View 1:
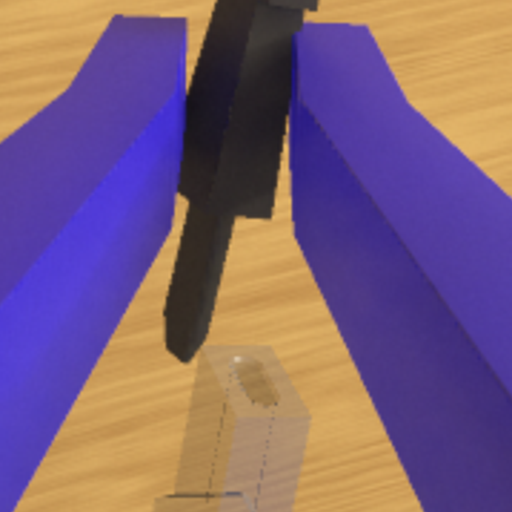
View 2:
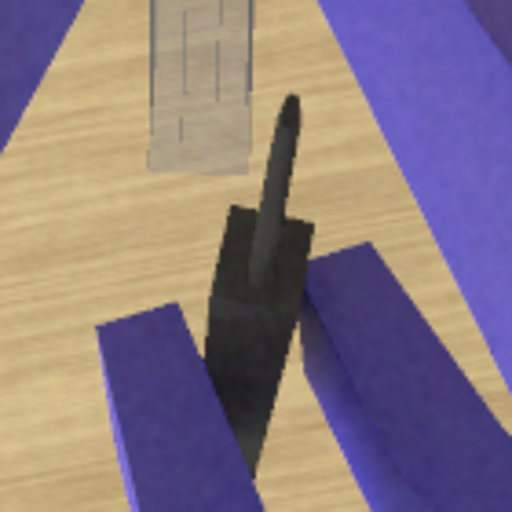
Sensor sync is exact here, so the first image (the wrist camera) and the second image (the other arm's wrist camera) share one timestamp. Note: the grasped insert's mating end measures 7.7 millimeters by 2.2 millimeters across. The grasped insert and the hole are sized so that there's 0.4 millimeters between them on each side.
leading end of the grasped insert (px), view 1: x=177, y=354
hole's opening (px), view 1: x=254, y=379
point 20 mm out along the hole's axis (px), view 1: x=289, y=201
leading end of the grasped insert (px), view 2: x=290, y=111
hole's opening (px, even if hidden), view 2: x=199, y=124
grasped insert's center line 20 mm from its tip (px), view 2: x=258, y=285
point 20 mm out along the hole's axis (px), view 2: x=195, y=325
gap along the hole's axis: 0.8 mm
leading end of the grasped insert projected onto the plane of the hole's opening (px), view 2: x=290, y=102
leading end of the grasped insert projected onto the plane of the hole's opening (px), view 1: x=176, y=362

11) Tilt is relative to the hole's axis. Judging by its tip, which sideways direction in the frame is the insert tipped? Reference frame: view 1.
Left

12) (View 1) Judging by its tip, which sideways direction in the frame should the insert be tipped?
Right

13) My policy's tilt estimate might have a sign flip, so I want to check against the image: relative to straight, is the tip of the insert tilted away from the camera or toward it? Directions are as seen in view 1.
The tip is tilted toward the camera.

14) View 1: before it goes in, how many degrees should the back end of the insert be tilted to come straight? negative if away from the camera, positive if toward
+9°

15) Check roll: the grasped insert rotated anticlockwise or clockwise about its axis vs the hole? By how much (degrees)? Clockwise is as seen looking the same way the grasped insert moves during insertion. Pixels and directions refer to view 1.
9° anticlockwise

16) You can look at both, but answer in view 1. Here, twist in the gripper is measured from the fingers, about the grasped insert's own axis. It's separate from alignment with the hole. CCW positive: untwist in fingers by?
-28°

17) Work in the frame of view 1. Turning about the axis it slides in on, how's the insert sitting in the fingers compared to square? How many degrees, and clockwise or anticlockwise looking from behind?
28 degrees anticlockwise

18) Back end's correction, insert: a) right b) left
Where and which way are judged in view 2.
a

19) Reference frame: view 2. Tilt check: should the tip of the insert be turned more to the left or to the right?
left
